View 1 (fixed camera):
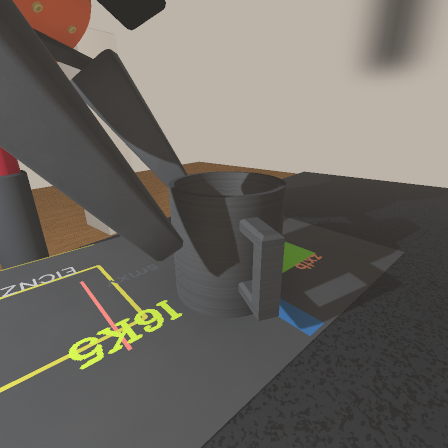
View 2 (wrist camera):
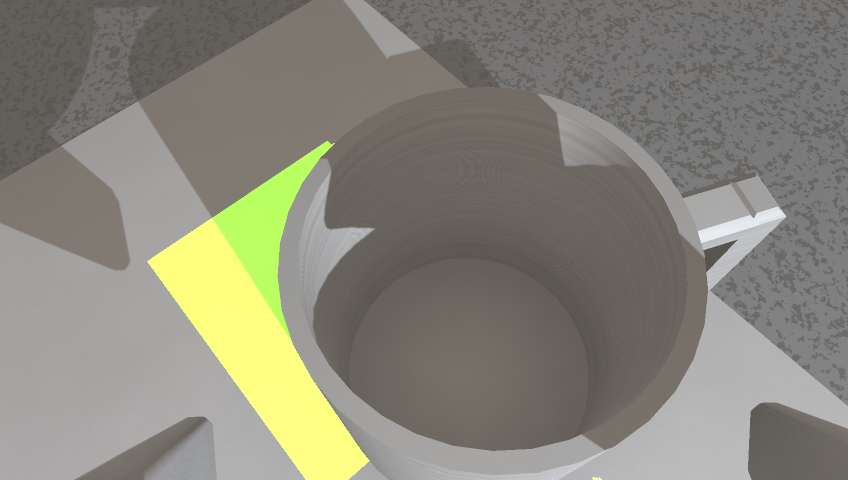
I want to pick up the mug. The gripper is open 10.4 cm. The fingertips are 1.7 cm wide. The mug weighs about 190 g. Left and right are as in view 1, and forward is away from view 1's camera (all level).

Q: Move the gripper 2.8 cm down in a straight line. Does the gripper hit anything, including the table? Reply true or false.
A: false
